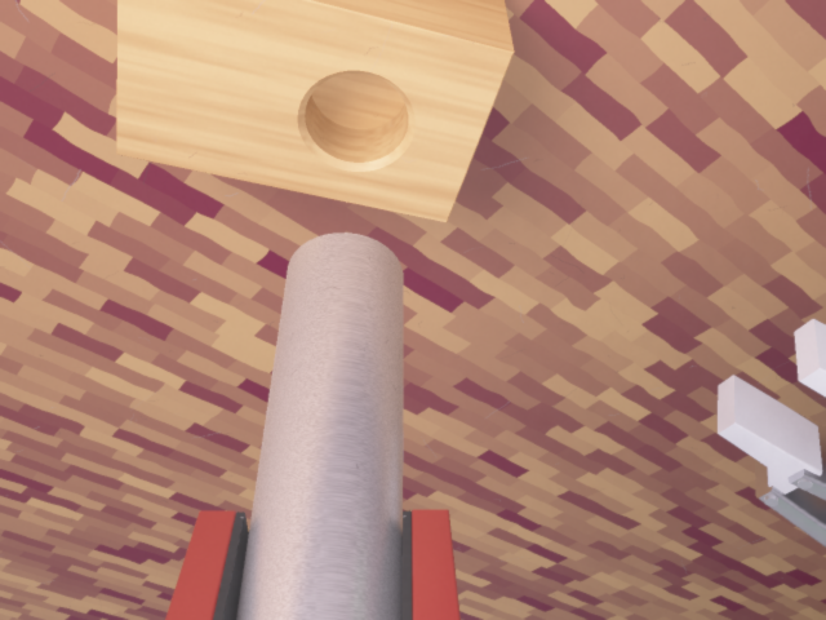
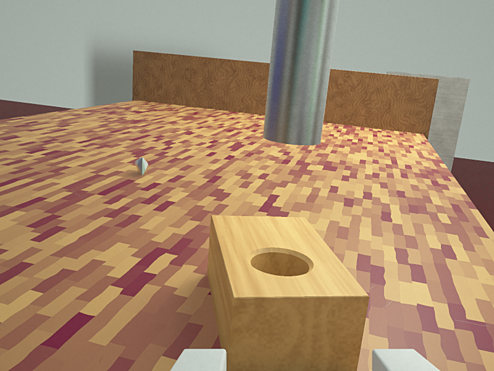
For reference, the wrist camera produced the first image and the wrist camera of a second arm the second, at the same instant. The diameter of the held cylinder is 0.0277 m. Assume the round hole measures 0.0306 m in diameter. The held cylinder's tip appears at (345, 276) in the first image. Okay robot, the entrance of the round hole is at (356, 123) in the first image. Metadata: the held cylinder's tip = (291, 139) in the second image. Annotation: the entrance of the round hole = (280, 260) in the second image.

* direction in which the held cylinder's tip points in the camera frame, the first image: [-0.01, -0.72, 0.69]
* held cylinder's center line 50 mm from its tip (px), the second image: (304, 30)
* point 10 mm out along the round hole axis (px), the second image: (282, 242)
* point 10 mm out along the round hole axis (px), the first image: (355, 143)
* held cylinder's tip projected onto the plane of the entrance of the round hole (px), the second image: (278, 261)
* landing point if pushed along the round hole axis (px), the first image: (356, 127)

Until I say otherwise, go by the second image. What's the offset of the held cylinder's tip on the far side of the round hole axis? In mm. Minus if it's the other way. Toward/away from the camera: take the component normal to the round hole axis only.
-0.5

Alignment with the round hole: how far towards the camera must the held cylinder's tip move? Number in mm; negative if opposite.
-0.5
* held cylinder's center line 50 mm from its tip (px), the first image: (332, 452)

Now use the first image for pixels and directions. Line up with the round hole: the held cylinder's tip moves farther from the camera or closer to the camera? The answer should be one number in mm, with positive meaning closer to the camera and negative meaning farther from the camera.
1.2

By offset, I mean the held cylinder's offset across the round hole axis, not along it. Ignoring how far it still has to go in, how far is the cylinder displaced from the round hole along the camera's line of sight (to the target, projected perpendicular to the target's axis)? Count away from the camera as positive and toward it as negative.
+1.2 mm
